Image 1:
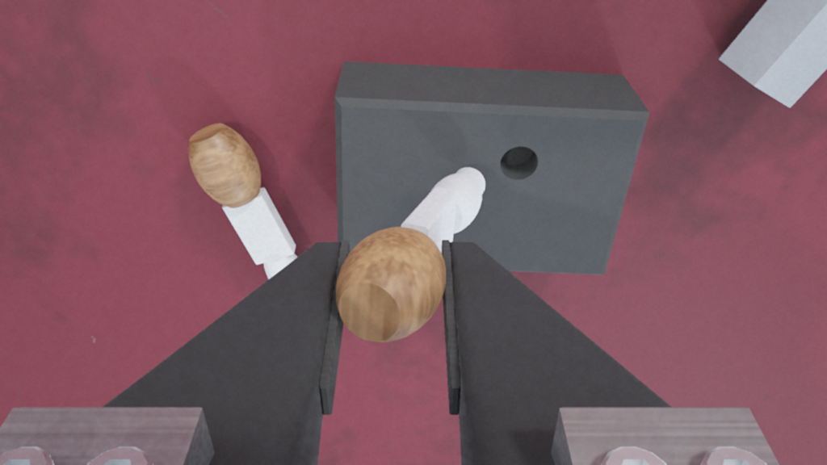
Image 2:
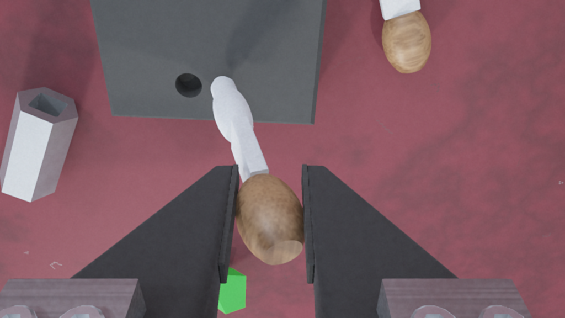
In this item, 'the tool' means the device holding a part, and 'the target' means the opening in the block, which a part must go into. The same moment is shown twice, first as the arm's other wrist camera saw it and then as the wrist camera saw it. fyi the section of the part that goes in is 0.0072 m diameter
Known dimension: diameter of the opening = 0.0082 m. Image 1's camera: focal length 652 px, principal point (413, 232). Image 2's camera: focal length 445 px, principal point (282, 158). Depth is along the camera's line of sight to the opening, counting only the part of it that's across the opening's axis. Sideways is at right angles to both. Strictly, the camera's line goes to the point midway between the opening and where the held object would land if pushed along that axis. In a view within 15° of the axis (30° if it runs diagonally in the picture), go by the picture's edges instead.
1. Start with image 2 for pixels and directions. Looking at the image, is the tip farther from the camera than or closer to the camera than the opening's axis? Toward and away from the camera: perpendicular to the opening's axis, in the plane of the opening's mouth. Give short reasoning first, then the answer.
Image 2: tip at (221, 83), opening at (188, 85)
Image 1: tip at (470, 181), opening at (519, 163)
Let g be the gap along the axis, d the offset away from image 2's camera, and s the offset to the right in image 2
s ≈ 9.0 mm
In image 2 it looks -4.3 mm out along the axis: 0.47 g + 0.88 d - 0.06 s = -4.3
In image 1 it looks 0.8 mm out along the axis: 0.5 g - 0.66 d - 0.56 s = 0.8
Solving: g = 3.5 mm, d = -6.2 mm
Answer: closer
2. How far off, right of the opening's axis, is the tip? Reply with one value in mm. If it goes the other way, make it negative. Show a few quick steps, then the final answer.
Tip at (221, 83), opening at (188, 85)
Gap along the axis ≈ 3.6 mm
Pushed straight in, it lands at (222, 78)
Its miss has a component of 30.3 px right
Scale that way ≈ 3.35 px/mm
Offset = 30.3 / 3.35 = 9.0 mm
Answer: +9.0
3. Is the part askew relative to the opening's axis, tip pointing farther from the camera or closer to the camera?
closer
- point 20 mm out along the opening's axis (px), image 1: (532, 213)
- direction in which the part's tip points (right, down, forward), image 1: [0.30, -0.36, 0.88]
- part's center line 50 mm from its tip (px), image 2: (269, 215)
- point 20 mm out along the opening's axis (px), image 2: (175, 117)
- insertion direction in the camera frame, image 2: [0.00, -0.57, 0.82]
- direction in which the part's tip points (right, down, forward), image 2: [-0.30, -0.70, 0.65]
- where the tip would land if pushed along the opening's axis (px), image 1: (469, 172)
